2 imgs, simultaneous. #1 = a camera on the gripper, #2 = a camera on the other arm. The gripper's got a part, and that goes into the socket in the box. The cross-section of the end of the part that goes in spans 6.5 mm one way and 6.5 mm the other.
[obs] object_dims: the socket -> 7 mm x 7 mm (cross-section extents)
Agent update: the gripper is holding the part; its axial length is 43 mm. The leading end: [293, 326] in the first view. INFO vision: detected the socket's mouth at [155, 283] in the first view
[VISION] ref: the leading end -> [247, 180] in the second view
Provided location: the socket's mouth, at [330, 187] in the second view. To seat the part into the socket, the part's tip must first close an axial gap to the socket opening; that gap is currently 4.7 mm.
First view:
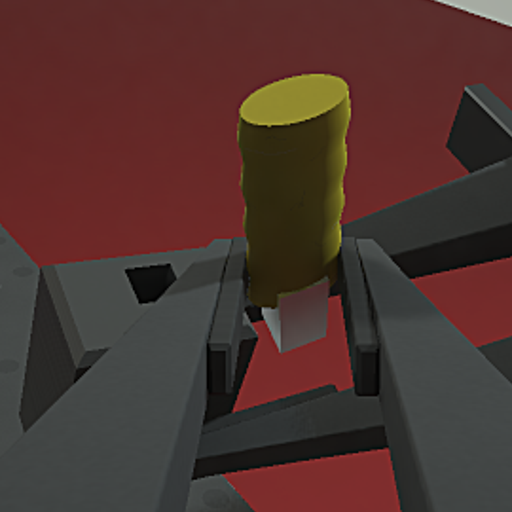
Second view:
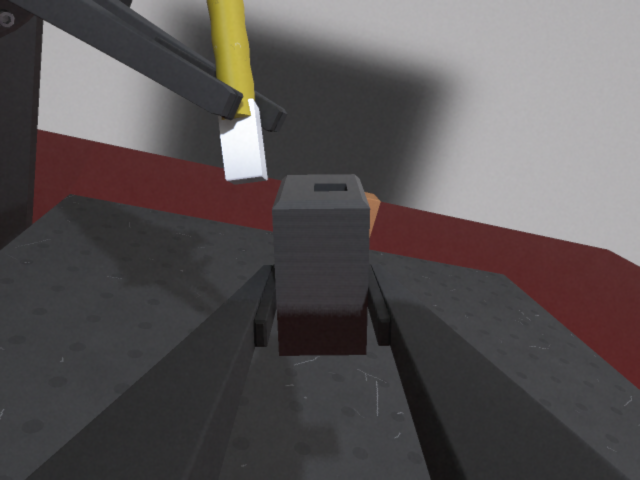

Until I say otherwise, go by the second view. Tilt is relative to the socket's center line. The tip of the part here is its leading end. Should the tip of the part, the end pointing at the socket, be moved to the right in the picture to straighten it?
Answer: No

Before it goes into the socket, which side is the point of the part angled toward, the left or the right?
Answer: It's angled toward the right.

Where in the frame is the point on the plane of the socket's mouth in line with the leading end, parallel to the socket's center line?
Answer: [249, 205]

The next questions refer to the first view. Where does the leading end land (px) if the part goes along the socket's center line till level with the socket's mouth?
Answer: [284, 349]

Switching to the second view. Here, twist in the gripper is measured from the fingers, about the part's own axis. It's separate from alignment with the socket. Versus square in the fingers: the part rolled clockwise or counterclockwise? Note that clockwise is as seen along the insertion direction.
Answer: Counterclockwise

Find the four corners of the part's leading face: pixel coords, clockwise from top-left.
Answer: [225, 180], [262, 176], [267, 180], [234, 184]

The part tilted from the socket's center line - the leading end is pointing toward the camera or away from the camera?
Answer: Toward

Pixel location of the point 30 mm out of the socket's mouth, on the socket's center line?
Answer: [329, 34]

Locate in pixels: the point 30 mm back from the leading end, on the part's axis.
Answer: [227, 18]

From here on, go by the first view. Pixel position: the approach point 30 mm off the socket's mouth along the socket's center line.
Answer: [198, 107]

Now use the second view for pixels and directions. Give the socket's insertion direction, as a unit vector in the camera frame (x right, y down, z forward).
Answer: [0.01, 0.94, 0.34]

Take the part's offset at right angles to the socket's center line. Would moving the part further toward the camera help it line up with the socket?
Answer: No

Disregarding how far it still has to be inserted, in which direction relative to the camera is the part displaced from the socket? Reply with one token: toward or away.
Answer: toward

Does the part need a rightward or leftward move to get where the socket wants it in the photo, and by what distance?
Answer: Rightward, 16 mm
